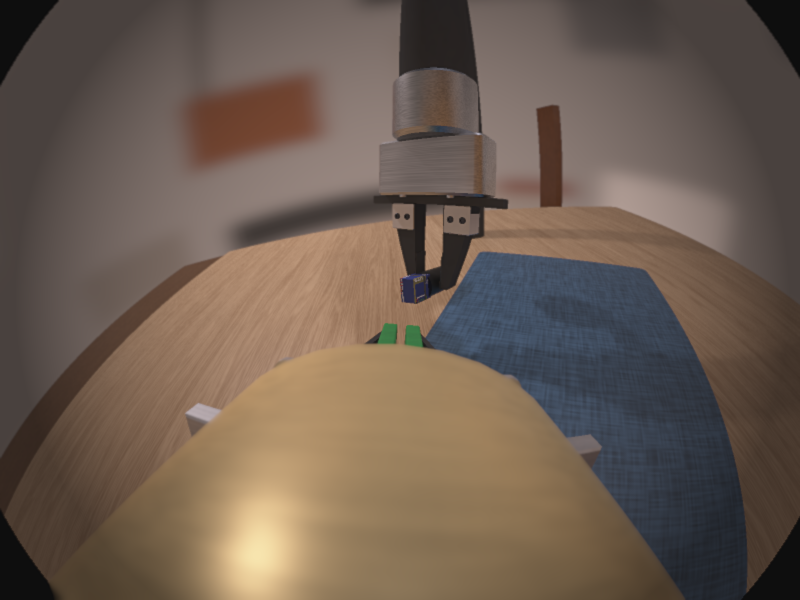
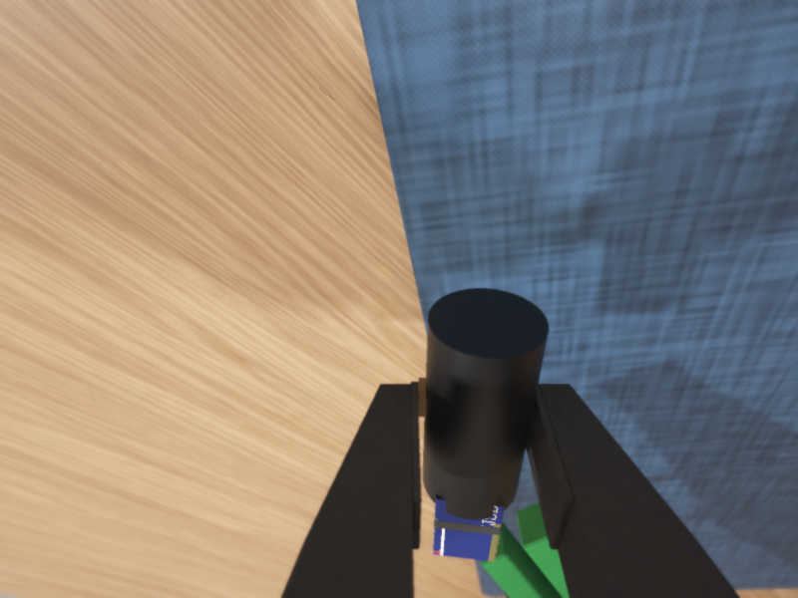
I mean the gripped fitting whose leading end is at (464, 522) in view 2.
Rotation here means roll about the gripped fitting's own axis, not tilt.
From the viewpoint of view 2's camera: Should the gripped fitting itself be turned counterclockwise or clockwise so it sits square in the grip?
counterclockwise

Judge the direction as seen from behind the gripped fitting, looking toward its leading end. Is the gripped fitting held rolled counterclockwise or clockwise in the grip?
clockwise
